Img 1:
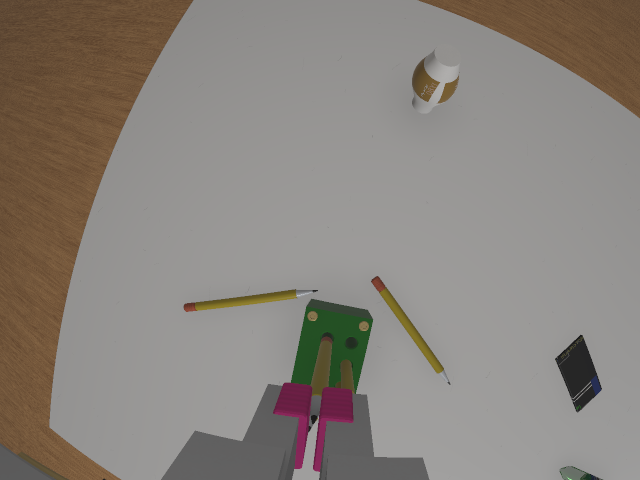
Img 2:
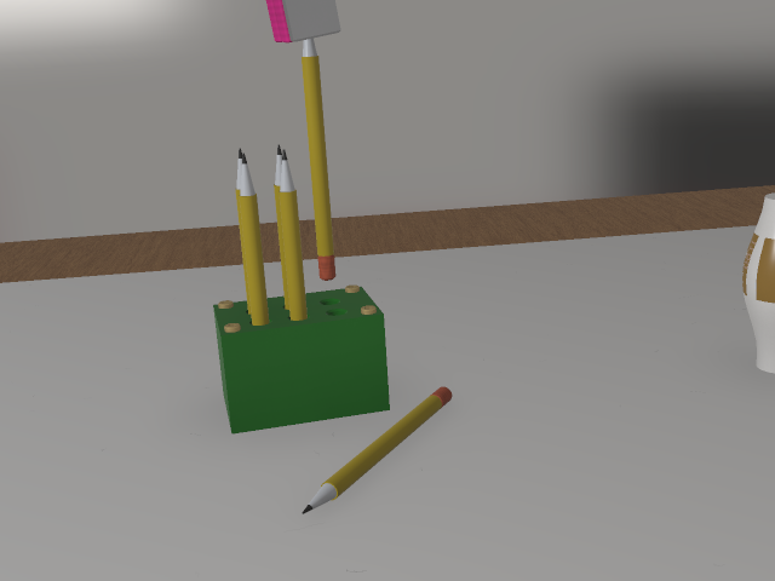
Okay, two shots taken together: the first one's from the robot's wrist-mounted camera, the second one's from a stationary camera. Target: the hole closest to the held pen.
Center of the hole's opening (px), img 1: (327, 338)
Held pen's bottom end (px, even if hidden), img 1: (326, 341)
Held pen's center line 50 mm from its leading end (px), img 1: (322, 364)
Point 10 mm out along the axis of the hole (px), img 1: (326, 341)
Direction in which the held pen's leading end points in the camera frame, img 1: [0.07, 0.08, 0.99]
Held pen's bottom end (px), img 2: (327, 278)
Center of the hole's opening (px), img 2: (329, 301)
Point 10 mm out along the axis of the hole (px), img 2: (327, 280)
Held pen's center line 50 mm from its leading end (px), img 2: (319, 169)
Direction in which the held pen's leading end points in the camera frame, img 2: [0.06, 0.96, 0.28]
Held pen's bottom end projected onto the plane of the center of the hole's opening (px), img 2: (329, 301)
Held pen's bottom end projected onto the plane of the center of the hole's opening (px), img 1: (327, 338)
